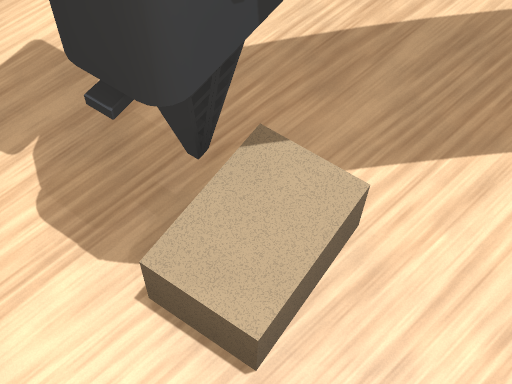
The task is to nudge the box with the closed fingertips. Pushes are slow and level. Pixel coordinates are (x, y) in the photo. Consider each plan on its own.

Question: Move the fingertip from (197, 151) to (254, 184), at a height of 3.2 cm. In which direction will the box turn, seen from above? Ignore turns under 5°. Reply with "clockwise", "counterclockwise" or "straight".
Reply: clockwise

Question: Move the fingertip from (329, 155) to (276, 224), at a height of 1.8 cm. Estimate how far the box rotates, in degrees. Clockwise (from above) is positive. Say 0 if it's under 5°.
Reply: 0

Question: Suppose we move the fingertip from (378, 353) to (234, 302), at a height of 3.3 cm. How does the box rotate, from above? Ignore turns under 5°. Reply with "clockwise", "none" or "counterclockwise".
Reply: clockwise

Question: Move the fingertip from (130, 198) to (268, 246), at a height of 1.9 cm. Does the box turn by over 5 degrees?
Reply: No.

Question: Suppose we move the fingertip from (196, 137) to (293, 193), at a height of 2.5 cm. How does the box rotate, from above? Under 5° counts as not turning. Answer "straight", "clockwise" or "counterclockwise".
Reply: clockwise

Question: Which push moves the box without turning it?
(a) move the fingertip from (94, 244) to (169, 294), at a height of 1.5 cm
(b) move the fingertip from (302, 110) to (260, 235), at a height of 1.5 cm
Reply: (b)

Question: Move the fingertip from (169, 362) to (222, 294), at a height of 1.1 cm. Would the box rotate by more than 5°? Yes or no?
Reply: No

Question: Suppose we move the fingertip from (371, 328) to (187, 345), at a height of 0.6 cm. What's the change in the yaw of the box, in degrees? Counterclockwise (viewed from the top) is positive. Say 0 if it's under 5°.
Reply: -34

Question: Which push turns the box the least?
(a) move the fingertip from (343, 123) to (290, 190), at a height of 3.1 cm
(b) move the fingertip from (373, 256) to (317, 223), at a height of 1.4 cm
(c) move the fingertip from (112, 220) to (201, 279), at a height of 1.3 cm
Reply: (a)

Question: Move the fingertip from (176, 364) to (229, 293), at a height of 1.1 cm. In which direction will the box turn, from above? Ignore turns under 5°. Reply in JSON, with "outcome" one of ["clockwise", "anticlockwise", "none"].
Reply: {"outcome": "none"}

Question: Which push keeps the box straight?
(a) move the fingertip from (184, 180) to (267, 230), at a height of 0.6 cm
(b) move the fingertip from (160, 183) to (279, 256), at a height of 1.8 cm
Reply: (b)
